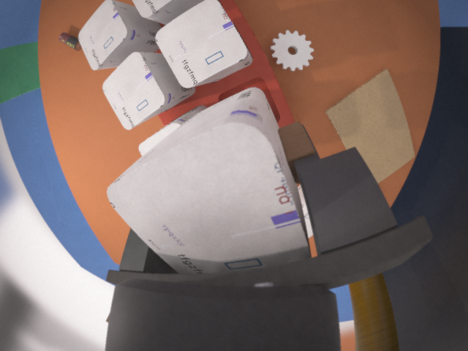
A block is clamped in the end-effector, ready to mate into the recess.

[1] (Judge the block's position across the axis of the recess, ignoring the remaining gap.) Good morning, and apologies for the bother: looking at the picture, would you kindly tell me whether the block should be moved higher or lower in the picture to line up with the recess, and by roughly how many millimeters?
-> Higher, by 4 mm
